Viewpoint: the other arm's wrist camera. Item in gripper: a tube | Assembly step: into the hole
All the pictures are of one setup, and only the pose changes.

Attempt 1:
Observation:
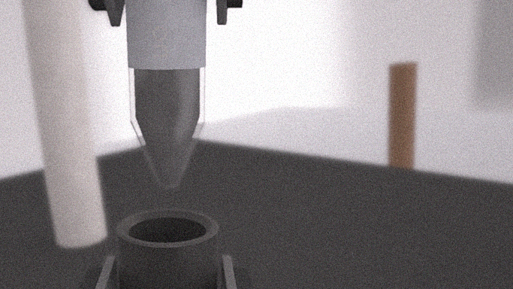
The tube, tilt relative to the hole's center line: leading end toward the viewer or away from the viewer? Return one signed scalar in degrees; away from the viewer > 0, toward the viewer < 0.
0

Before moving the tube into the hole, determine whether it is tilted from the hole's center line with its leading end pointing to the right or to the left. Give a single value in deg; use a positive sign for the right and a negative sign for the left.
0

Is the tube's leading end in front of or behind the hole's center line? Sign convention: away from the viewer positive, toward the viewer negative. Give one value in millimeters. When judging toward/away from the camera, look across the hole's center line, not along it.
3.0
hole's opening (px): (167, 225)
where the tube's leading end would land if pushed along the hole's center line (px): (169, 219)
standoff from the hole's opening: 7.1 mm

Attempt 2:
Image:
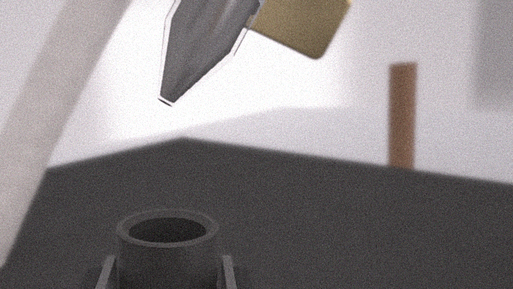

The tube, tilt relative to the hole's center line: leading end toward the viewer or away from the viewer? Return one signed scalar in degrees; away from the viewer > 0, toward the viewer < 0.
-17

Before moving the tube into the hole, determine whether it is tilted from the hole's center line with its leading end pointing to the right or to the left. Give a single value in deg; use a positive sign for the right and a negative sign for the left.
-30

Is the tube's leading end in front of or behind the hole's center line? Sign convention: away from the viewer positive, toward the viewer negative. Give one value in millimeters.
0.0
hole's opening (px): (167, 225)
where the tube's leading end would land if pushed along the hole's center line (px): (167, 225)
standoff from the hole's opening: 23.9 mm

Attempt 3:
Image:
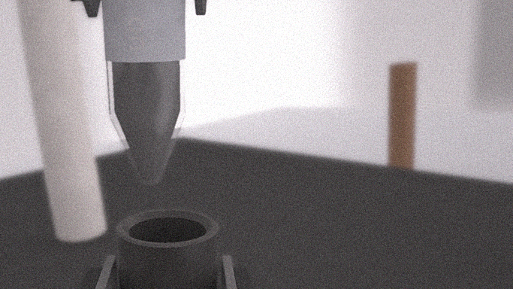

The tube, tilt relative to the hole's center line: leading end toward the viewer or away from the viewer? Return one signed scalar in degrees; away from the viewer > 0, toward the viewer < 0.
1

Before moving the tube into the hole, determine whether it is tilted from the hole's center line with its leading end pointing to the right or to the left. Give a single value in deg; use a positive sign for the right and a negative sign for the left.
0

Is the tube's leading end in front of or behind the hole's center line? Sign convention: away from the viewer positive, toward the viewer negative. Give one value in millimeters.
1.5
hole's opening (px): (167, 225)
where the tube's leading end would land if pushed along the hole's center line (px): (151, 222)
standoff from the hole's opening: 8.6 mm

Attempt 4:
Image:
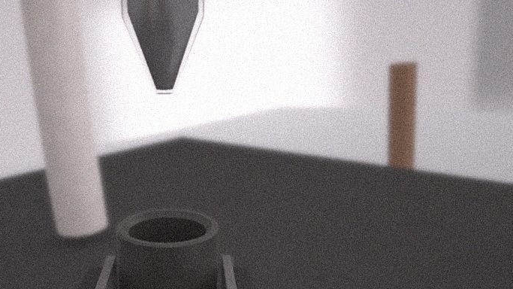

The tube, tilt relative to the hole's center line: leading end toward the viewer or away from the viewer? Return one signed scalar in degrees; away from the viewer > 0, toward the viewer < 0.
0

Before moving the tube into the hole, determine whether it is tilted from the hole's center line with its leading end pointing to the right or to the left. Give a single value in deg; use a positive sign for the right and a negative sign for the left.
0

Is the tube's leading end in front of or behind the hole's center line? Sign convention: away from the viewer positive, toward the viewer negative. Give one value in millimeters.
0.0
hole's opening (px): (167, 225)
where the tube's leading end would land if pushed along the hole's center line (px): (167, 225)
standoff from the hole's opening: 25.5 mm

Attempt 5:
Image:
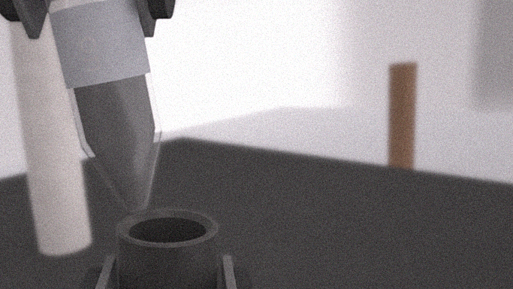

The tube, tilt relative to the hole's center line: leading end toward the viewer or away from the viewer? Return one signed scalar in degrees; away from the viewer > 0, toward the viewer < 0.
-2

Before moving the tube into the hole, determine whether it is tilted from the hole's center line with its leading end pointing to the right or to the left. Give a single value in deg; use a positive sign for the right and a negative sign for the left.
10

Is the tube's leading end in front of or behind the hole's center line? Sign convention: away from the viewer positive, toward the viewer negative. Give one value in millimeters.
-6.6
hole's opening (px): (167, 225)
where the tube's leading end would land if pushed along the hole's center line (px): (138, 238)
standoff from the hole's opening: 5.9 mm

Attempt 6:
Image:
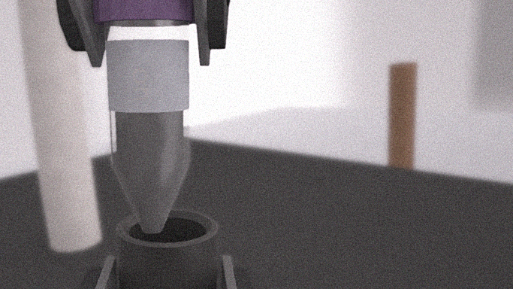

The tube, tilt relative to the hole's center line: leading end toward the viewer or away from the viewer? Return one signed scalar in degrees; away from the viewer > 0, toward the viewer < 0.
-3

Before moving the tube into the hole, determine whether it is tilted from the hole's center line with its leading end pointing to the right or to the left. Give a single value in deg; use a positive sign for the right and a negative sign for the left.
0

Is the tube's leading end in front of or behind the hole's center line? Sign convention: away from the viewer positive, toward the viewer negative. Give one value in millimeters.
-3.4
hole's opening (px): (167, 225)
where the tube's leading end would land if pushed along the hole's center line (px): (152, 231)
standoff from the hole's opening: 0.2 mm
